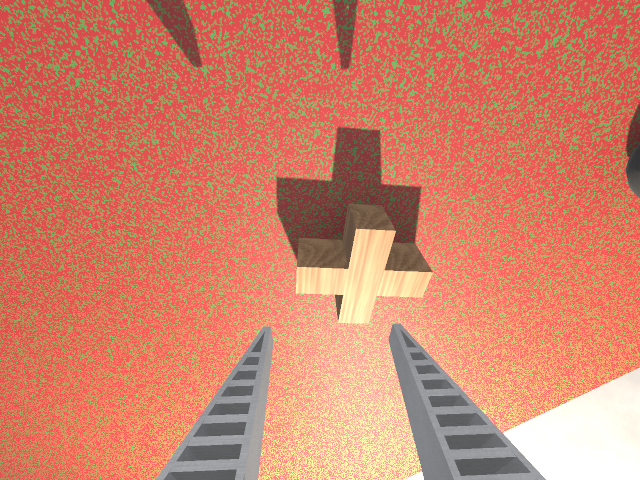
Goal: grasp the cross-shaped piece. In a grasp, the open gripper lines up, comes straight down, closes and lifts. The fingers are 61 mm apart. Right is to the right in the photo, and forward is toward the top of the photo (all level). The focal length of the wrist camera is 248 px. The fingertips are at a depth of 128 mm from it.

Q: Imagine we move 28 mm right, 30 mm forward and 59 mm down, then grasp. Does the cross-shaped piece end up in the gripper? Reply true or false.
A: true

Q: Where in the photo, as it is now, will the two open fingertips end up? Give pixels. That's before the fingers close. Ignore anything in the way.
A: (322, 224) and (415, 223)

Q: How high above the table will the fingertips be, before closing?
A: 21 mm

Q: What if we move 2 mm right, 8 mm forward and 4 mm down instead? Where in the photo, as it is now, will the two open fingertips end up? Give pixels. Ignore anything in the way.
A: (276, 318) and (395, 315)

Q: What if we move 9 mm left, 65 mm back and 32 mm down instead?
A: (274, 351) and (354, 349)
